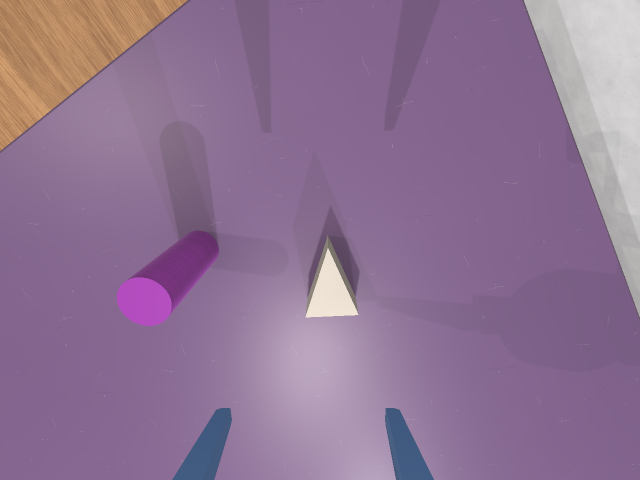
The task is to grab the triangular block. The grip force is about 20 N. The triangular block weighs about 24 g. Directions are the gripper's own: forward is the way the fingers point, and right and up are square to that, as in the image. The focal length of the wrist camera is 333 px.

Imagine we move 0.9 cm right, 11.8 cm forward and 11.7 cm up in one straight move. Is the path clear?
Yes
